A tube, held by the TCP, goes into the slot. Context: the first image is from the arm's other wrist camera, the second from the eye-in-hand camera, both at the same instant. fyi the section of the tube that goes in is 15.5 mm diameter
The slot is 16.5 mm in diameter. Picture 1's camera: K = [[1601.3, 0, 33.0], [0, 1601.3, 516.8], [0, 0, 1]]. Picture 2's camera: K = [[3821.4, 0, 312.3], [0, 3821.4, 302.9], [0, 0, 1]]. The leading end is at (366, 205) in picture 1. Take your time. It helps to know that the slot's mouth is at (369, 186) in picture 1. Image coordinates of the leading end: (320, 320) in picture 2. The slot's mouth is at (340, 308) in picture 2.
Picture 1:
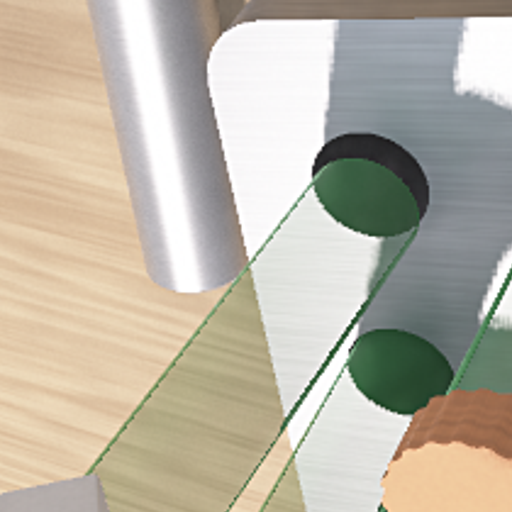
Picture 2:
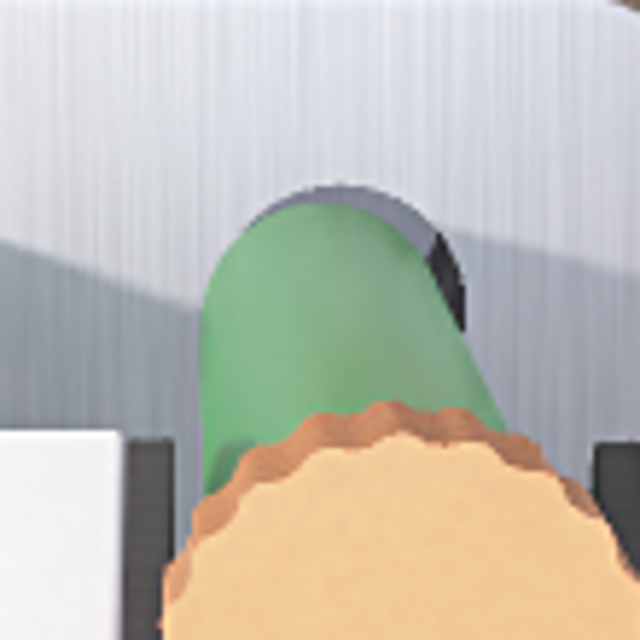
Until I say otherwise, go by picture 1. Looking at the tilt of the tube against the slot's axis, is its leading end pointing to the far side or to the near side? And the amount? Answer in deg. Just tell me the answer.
0 degrees

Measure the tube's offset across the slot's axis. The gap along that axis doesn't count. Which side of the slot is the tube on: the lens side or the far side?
the far side

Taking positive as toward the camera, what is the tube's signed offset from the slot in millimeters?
-1 mm

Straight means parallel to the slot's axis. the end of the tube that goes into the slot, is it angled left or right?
right

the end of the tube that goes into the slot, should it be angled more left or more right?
left
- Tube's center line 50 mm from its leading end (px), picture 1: (193, 443)
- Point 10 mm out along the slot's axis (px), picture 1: (342, 229)
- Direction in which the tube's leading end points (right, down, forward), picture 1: [0.51, -0.66, 0.55]
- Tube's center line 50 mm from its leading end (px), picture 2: (352, 451)
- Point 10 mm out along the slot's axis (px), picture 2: (342, 336)
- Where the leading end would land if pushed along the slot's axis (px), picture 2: (320, 313)
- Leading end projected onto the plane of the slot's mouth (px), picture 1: (373, 194)

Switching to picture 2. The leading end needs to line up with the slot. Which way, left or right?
Right

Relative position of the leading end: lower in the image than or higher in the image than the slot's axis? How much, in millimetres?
0 mm

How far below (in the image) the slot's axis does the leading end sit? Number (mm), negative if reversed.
0
